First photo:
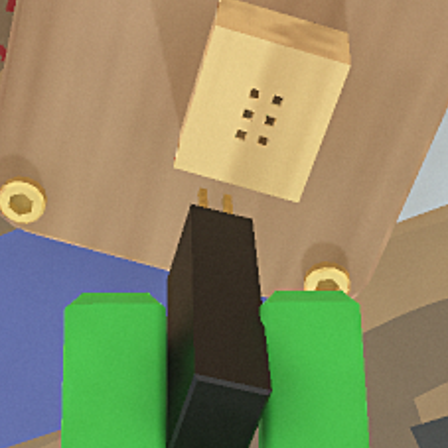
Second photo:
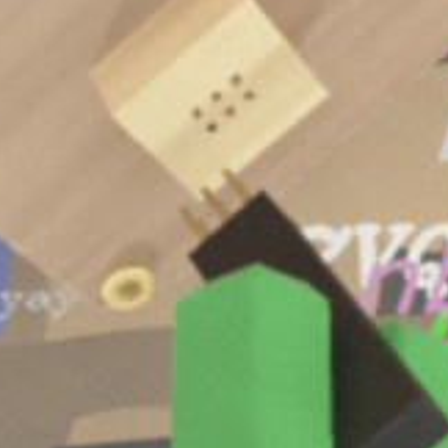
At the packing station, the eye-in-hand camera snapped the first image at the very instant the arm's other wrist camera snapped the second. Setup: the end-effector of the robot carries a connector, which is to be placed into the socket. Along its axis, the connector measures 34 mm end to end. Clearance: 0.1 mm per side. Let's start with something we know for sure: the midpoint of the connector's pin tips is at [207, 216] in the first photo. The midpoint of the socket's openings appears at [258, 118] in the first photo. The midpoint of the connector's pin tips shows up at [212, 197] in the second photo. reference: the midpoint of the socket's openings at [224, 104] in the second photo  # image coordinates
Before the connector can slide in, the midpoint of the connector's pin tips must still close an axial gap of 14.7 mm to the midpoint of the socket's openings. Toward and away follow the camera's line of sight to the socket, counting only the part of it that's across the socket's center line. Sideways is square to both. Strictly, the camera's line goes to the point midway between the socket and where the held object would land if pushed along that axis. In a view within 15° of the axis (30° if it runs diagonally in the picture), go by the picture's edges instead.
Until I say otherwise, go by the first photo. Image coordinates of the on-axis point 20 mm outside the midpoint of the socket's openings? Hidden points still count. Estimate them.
[252, 208]
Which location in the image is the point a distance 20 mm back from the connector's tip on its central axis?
[212, 326]
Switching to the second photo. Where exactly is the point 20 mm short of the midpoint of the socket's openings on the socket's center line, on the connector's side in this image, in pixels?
[296, 213]
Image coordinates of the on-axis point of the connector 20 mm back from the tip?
[311, 334]
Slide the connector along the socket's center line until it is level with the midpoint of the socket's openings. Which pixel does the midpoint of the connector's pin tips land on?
[165, 117]
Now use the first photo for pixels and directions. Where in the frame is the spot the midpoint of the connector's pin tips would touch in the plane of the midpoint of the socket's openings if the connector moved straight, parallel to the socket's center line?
[216, 150]
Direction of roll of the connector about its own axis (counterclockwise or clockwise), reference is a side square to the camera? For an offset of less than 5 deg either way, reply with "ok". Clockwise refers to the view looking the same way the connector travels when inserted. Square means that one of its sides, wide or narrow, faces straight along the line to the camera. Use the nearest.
clockwise
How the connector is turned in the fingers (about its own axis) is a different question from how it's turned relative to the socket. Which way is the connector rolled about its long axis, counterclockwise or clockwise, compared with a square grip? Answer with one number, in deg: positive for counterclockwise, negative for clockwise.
-16
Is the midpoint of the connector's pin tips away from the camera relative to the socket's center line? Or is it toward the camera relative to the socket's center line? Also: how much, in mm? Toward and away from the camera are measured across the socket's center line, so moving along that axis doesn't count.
4.4 mm away
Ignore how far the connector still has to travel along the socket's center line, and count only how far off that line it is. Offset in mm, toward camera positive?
-4.4 mm
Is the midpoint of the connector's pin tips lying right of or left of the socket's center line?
left
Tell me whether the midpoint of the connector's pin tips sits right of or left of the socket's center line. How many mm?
4.2 mm left
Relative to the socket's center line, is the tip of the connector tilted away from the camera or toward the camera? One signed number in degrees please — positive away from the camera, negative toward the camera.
2
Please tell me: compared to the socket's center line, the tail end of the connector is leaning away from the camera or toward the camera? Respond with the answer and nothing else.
toward
